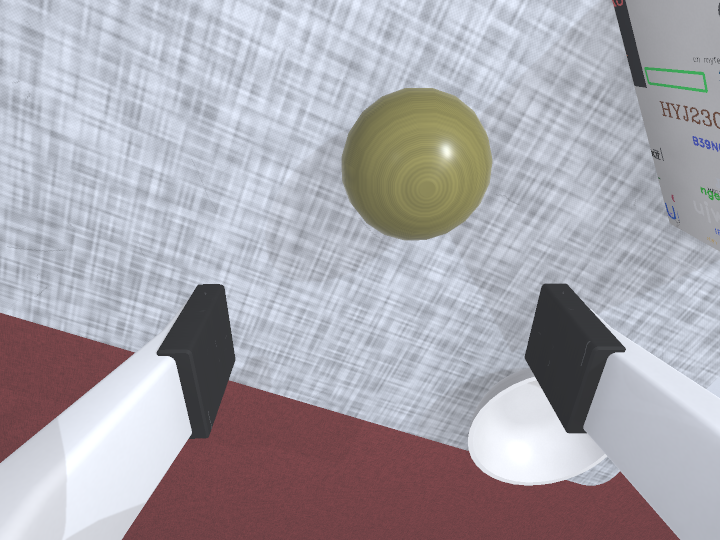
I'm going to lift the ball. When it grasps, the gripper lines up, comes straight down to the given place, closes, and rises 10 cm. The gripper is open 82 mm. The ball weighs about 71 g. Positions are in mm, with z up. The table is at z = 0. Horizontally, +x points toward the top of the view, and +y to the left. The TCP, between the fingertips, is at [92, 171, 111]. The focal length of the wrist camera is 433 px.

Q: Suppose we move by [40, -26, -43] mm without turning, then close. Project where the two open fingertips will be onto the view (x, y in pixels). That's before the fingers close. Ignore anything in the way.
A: [326, 138] and [582, 140]

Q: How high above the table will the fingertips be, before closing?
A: 68 mm

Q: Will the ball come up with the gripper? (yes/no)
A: no
